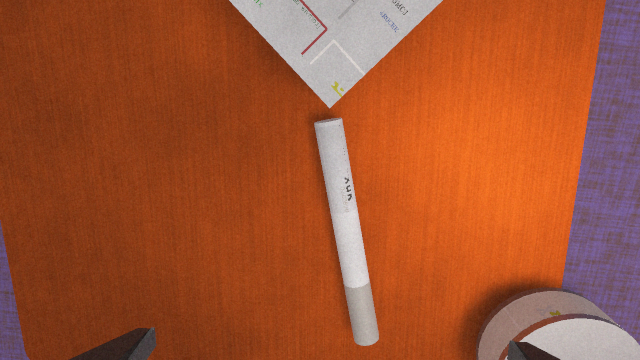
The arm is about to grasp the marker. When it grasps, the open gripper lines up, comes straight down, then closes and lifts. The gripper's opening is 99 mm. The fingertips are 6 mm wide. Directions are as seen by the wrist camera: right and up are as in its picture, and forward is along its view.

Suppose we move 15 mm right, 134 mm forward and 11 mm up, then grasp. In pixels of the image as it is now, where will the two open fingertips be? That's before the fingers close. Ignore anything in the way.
(267, 235) and (431, 240)

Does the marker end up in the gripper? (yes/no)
yes

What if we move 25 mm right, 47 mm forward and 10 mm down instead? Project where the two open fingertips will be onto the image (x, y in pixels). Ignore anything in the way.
(265, 316) and (515, 324)

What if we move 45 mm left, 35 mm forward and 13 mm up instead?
(72, 264) and (341, 273)

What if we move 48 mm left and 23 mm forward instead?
(42, 310) and (331, 320)
